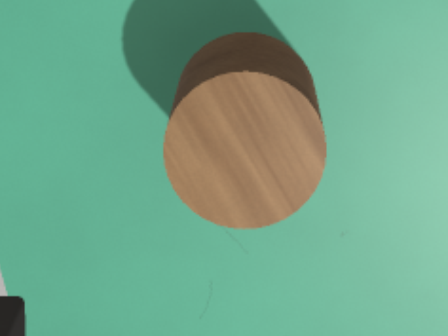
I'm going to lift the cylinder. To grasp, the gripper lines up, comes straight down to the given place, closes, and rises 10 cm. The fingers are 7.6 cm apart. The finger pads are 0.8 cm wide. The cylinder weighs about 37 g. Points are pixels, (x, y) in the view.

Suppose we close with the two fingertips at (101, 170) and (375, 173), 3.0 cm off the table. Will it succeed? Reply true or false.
true
